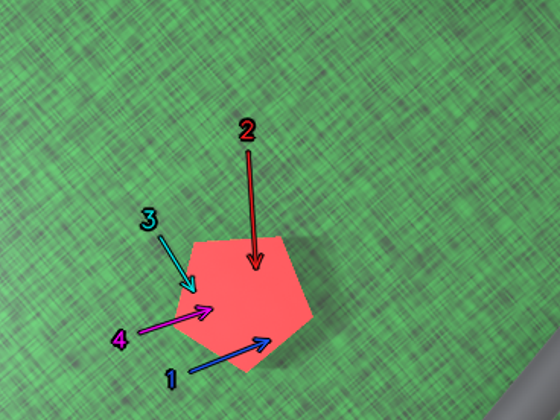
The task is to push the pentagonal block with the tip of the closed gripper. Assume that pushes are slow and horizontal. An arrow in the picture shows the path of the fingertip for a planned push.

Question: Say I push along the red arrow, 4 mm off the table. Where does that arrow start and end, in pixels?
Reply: From (248, 151) to (256, 267)

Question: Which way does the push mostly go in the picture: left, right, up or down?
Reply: down

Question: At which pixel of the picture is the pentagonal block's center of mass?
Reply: (240, 298)

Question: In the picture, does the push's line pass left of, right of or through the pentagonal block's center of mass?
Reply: Right of it

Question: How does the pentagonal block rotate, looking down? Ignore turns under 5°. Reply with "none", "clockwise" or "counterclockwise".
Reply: clockwise
